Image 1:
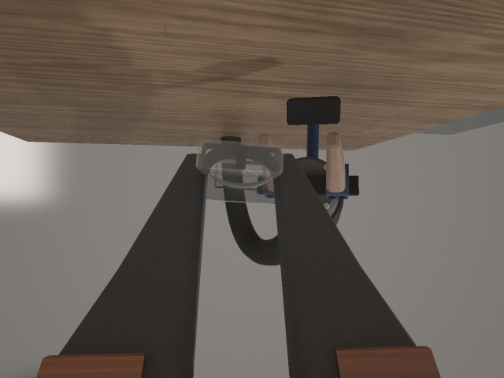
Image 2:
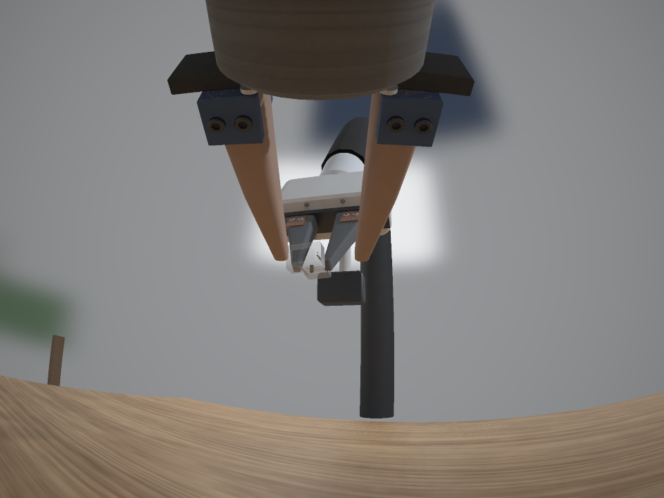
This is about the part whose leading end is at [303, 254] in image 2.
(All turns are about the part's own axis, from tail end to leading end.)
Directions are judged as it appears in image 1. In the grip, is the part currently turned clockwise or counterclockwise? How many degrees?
clockwise, 4°
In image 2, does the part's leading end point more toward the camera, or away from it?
toward
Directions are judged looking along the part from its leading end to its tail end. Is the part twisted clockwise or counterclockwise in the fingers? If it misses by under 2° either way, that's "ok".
counterclockwise
